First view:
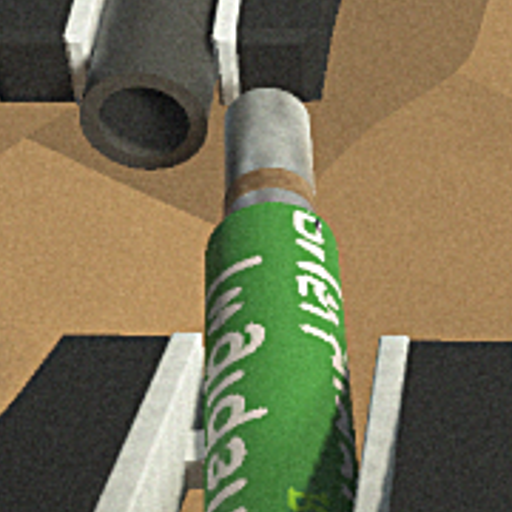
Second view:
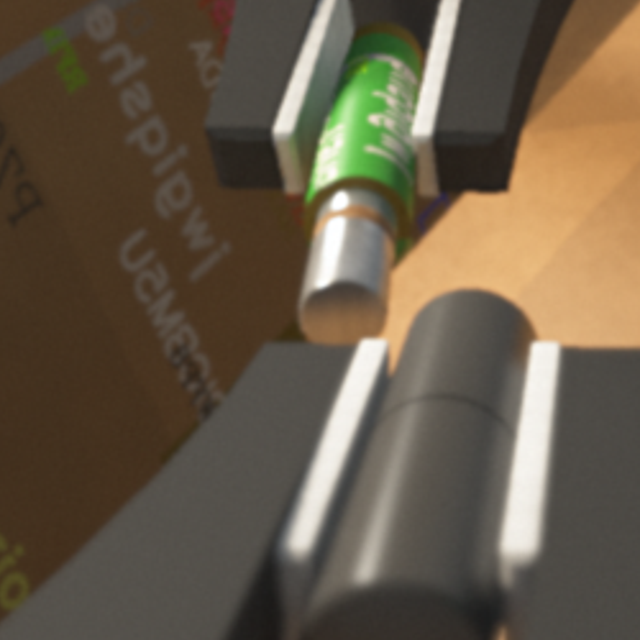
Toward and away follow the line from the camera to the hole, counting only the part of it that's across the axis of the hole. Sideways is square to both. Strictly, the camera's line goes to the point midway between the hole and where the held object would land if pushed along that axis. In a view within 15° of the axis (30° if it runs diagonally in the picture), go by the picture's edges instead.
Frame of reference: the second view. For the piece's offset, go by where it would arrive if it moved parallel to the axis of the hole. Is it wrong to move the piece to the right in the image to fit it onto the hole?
No
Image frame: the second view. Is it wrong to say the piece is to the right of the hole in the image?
Yes
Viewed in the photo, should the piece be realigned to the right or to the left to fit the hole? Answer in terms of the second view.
Right
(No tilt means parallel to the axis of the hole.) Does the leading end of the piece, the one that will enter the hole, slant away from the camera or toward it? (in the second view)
away
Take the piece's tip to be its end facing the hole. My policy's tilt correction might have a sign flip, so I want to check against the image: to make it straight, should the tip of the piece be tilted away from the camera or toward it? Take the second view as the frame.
The tip should be tilted toward the camera.
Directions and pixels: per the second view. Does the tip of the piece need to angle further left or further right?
Further left
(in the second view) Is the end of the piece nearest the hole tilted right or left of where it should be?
right
